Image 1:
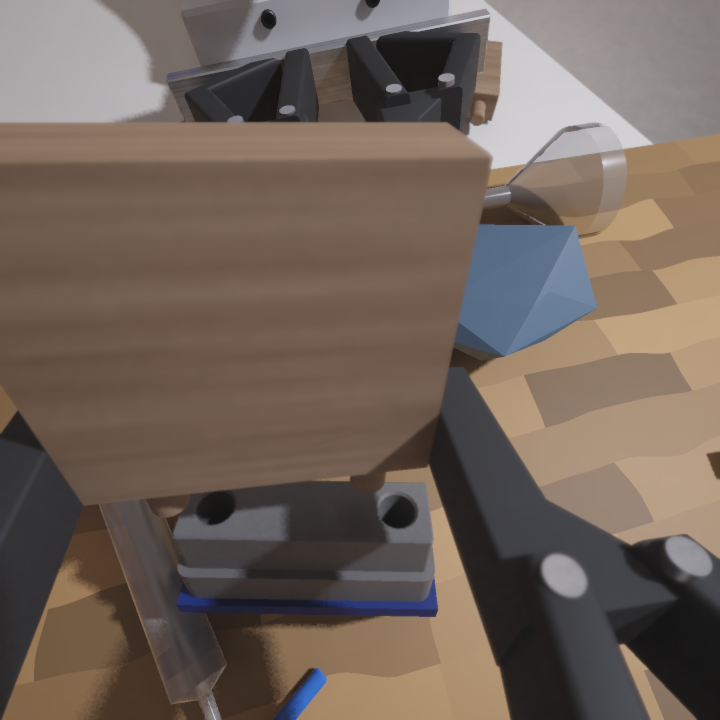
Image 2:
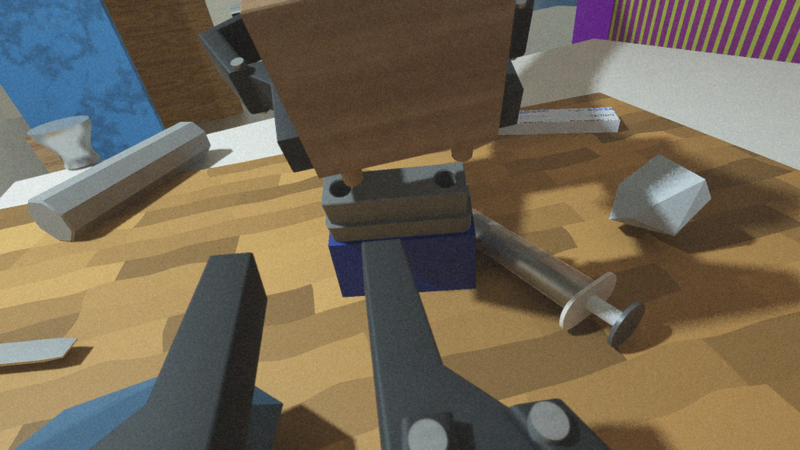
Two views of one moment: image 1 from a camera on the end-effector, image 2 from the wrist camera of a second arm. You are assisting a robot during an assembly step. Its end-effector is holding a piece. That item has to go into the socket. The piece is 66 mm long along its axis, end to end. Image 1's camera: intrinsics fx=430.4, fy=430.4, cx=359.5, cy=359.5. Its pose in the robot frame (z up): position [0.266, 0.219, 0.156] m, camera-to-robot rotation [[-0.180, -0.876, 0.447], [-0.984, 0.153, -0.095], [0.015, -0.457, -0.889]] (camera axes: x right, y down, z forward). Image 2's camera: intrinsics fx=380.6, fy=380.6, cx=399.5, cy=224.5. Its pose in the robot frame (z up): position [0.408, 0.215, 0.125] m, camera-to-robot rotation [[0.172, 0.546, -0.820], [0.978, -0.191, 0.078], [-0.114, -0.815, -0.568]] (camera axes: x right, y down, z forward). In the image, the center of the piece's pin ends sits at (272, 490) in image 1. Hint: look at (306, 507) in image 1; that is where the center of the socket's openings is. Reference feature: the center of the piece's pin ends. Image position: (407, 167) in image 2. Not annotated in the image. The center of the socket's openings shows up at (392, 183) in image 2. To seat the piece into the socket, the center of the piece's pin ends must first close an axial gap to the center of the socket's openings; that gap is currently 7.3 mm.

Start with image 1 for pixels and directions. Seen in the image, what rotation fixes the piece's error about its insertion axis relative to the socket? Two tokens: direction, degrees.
clockwise 9.1
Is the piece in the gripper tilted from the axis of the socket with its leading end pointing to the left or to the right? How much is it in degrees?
0.5 deg left
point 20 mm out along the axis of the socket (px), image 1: (299, 449)
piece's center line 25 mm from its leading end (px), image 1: (257, 405)
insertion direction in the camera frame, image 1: [-0.02, 0.77, 0.64]
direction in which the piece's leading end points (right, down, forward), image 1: [-0.03, 0.77, 0.64]
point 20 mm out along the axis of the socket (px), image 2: (384, 145)
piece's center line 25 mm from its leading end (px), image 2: (399, 113)
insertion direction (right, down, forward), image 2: [0.11, 0.52, 0.84]
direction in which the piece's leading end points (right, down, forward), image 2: [0.12, 0.52, 0.84]
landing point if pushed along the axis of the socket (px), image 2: (409, 180)
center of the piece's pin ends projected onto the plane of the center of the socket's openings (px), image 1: (276, 510)
